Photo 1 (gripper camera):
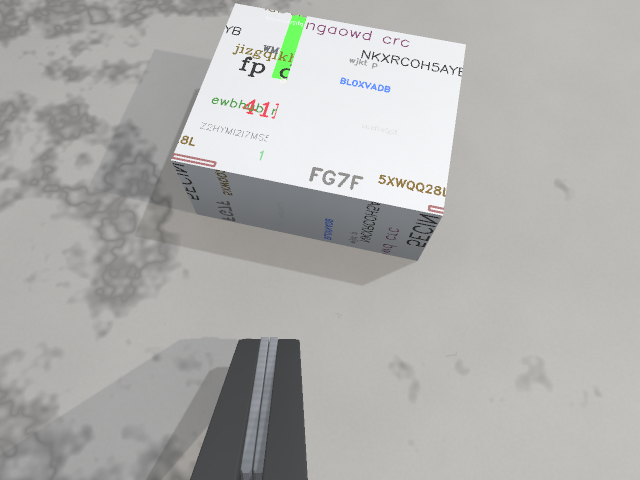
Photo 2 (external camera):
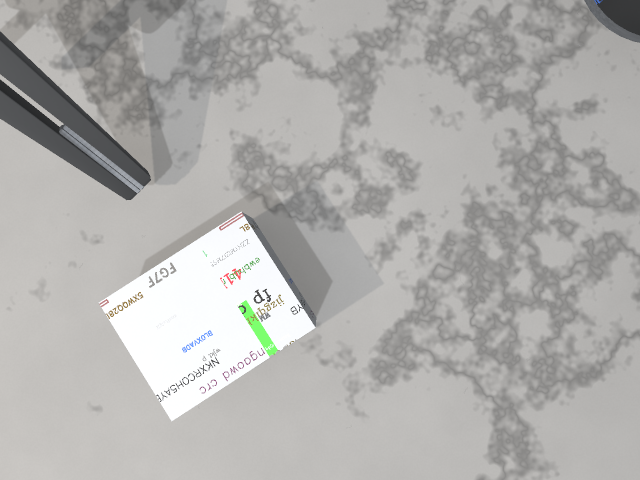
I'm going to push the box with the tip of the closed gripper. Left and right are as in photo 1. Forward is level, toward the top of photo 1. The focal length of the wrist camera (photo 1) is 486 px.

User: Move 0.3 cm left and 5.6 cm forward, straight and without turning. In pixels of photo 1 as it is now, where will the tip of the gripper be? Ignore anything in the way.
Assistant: [267, 156]

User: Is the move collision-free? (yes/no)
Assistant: no
